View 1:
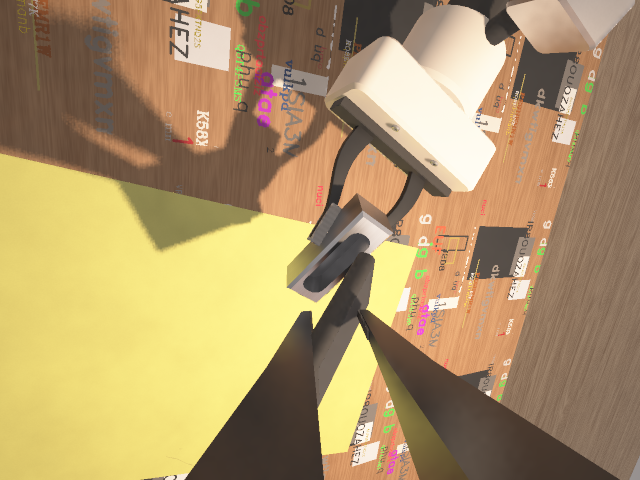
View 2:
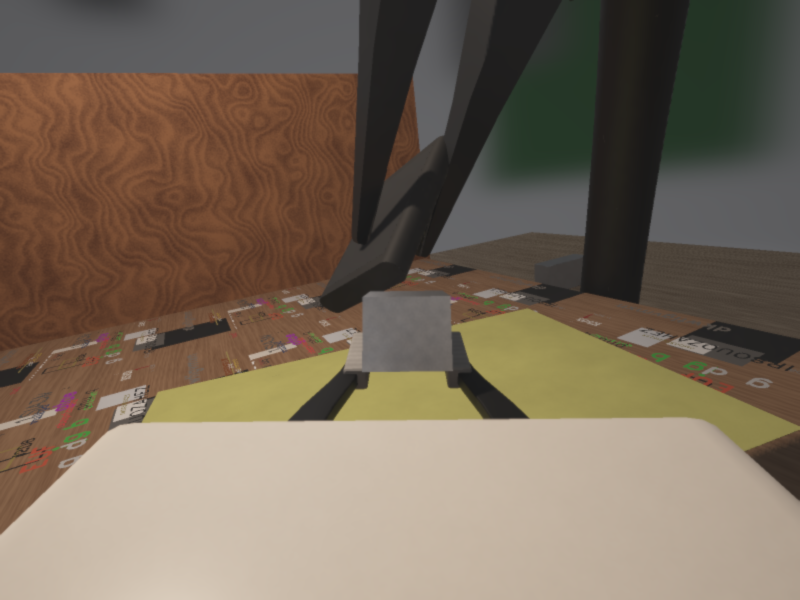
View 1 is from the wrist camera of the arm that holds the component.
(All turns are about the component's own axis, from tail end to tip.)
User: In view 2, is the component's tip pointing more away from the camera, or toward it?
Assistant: Toward
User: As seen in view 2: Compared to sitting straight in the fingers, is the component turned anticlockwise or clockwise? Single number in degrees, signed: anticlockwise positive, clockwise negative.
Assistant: -3
